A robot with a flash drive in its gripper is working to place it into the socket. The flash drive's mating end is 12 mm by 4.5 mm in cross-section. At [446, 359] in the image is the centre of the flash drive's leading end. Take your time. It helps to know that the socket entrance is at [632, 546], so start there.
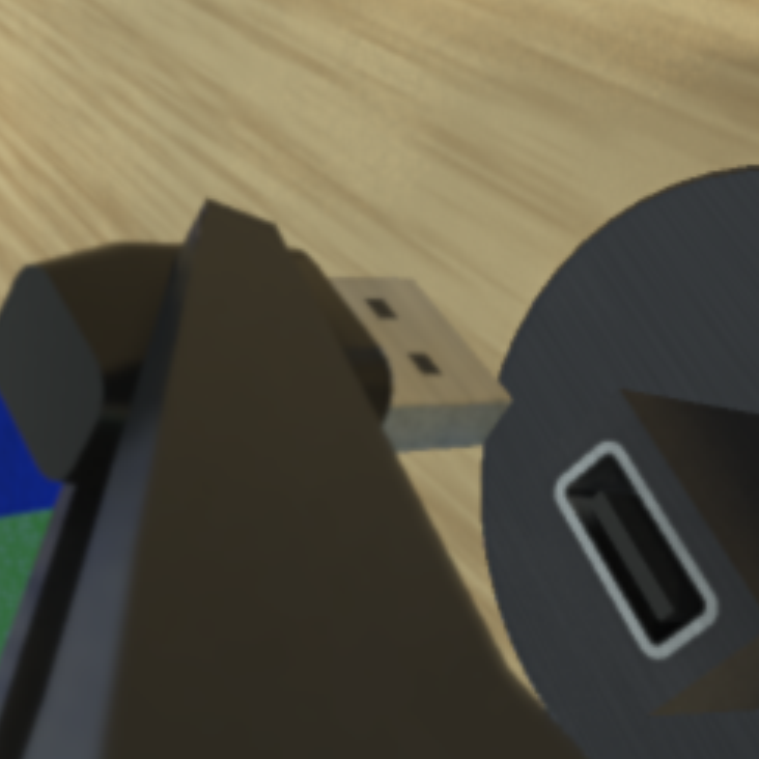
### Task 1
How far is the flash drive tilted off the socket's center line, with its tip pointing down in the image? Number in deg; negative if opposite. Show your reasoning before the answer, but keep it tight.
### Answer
Tip at [446, 359]
30 mm back along its center line: [76, 368]
If it were straight, that would be at [102, 297]
The difference has a component of 73.1 px down in the image
At about 18.12 px/mm, that's 73.1 / 18.12 = 4.0 mm
Its rear end leans asin(4.0 / 30) = 8° that way, so its tip points up in the image
Answer: -8
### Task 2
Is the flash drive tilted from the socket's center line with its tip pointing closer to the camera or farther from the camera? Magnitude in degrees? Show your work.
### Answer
If it were straight, the flash drive would be seen about 39° from end-on
It's seen about 43° from end-on
Its rear end leans 43 - 39 = 4° farther from the camera, so its tip points closer to the camera
Answer: 4 degrees closer
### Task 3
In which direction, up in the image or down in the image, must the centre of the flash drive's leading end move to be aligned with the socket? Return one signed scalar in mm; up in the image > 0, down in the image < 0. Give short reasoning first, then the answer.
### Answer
Tip at [446, 359], socket at [632, 546]
Gap along the axis ≈ 15.4 mm
Pushed straight in, it lands at [578, 383]
Its miss has a component of 155.2 px up in the image
Scale that way ≈ 14.15 px/mm
Offset = 155.2 / 14.15 = 11.0 mm
Answer: -11.0
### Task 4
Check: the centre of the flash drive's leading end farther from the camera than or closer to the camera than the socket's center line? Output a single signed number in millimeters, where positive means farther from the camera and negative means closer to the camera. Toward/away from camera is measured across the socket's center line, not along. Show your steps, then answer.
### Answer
Tip at [446, 359], socket at [632, 546]
Gap along the axis ≈ 15.4 mm
Pushed straight in, it lands at [578, 383]
Its miss has a component of 64.7 px farther from the camera
Scale that way ≈ 12.08 px/mm
Offset = 64.7 / 12.08 = 5.4 mm
Answer: 5.4
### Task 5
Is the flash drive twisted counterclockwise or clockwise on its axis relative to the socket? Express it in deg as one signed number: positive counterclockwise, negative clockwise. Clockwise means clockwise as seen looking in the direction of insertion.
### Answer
8
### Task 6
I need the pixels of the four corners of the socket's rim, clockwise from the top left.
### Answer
[561, 490], [611, 448], [711, 608], [654, 650]
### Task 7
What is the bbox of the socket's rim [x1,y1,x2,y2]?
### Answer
[561, 448, 711, 650]
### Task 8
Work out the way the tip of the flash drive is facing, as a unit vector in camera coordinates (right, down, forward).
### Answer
[0.80, 0.09, 0.59]
